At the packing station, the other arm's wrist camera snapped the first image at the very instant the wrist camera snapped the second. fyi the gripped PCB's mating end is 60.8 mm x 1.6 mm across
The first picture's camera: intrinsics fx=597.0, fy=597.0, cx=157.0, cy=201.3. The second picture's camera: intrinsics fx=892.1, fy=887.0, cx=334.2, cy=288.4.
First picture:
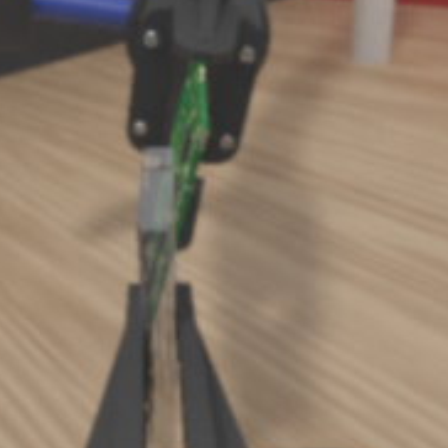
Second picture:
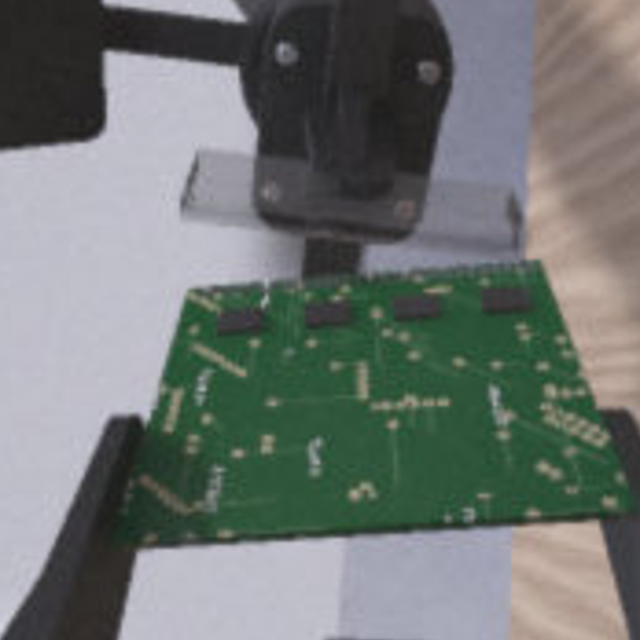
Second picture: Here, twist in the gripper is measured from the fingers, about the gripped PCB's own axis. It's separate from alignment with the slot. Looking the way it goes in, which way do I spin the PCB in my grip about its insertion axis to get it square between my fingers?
Clockwise
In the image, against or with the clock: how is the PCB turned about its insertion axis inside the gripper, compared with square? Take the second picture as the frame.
against the clock
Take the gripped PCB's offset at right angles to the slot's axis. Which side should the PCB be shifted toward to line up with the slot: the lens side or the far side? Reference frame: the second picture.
the lens side
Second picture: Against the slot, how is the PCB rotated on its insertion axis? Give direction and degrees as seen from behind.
Anticlockwise 13°
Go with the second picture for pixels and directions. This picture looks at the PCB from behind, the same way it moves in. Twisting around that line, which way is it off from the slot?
Counterclockwise.
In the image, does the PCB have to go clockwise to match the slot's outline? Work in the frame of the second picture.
Yes.
